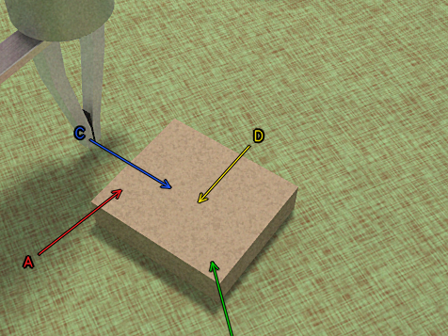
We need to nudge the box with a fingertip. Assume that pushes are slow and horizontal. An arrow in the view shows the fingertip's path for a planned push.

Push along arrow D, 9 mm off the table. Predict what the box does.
It slides along with almost no turn.
